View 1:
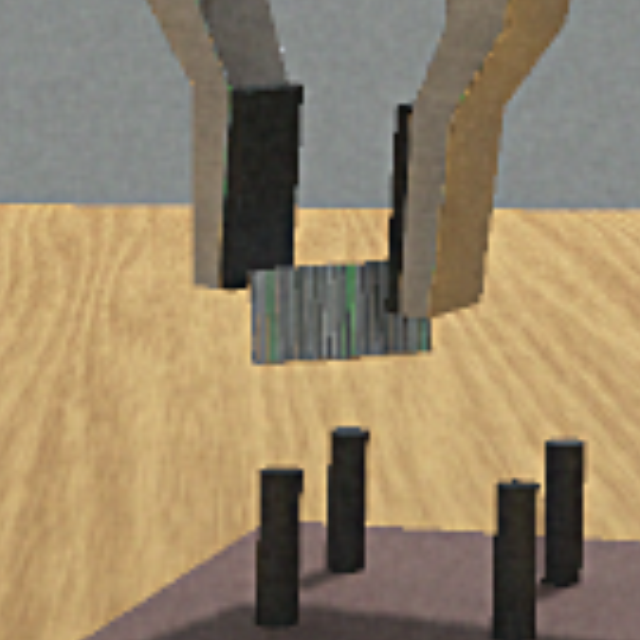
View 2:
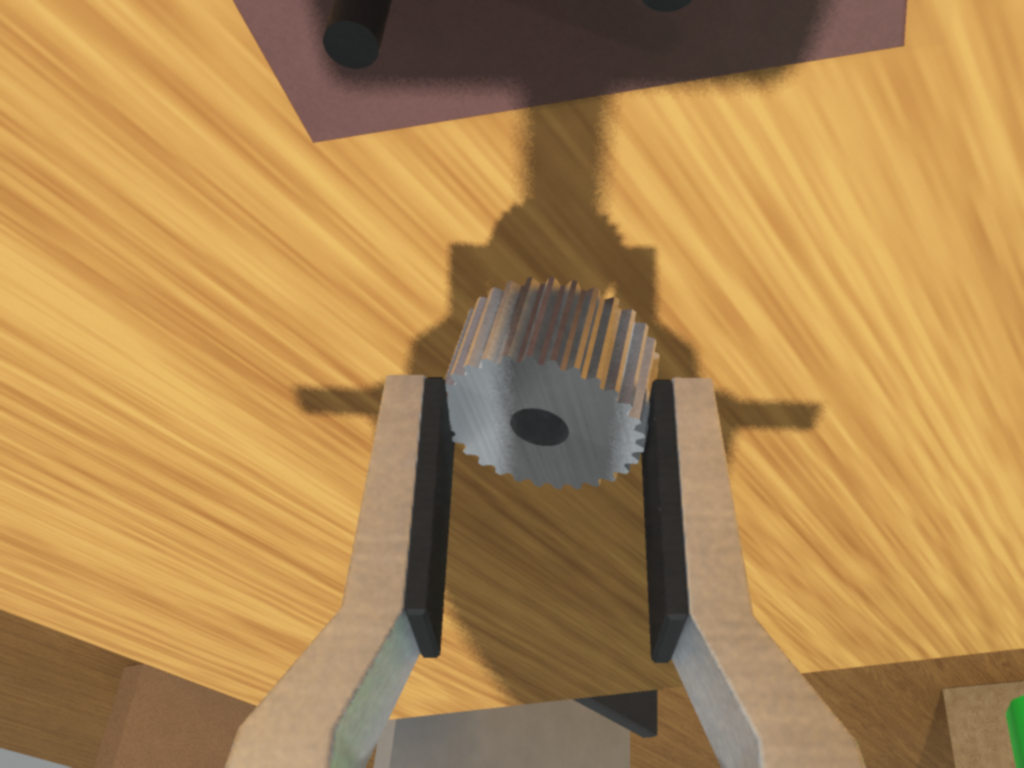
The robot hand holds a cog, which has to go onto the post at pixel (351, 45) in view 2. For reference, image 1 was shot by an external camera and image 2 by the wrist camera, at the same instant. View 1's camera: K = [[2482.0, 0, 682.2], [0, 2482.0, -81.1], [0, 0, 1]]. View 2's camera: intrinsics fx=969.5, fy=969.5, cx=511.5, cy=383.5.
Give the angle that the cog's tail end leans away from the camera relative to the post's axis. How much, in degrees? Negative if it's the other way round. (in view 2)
-4
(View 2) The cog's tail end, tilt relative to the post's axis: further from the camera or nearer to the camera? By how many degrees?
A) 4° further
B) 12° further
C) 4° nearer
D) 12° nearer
C
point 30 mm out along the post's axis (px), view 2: [303, 221]
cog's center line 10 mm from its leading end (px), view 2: [544, 406]
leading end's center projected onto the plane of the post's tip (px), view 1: [338, 521]
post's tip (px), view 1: [281, 470]
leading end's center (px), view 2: [560, 349]
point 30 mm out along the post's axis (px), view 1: [286, 286]
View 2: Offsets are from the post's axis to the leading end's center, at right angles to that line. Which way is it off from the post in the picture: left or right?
Right
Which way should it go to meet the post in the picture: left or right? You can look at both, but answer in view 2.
Left
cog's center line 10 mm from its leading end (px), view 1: [340, 291]
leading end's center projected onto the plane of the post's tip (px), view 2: [568, 218]
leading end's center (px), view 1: [343, 358]
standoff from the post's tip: 24.1 mm
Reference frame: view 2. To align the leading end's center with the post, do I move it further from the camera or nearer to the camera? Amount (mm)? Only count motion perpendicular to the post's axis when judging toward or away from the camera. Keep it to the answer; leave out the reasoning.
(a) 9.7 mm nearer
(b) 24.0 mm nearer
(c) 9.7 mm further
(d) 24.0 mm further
b
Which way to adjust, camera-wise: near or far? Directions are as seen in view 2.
Near.
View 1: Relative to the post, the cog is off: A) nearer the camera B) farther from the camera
A
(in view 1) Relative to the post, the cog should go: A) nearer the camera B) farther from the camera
B
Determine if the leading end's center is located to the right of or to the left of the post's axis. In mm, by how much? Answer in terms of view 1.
9.0 mm right
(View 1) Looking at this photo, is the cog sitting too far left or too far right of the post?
It's sitting too far right.
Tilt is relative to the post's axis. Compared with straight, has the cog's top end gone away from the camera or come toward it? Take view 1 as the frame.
Away
